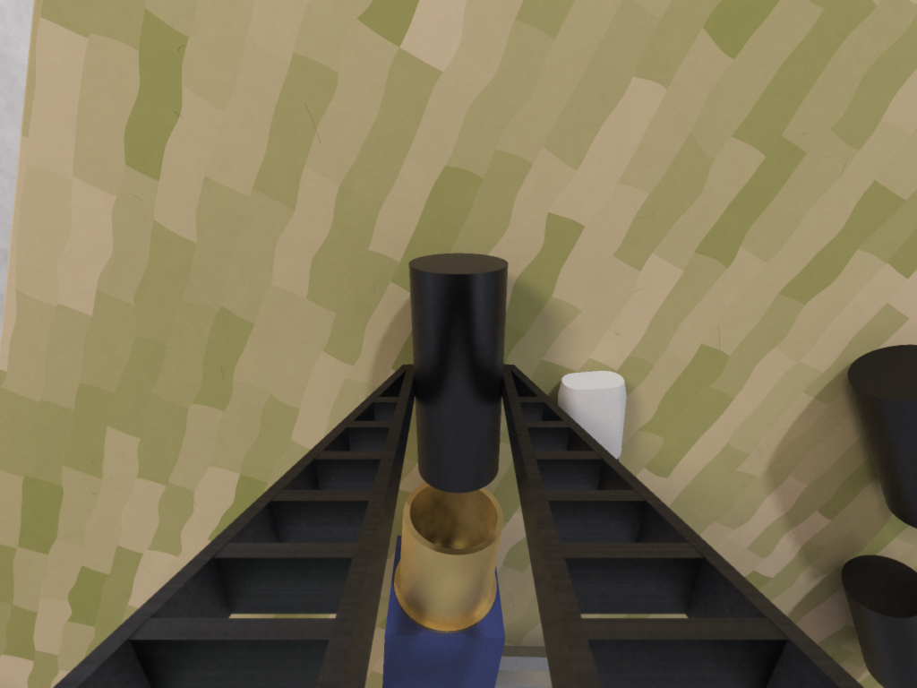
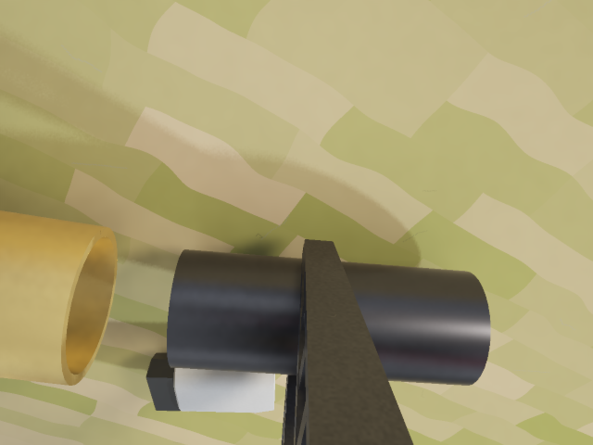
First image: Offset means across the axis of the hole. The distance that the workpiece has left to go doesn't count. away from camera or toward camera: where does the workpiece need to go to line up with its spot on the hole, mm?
toward camera, 2 mm
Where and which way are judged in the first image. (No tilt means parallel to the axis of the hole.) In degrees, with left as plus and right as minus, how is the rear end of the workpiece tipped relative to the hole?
+6°
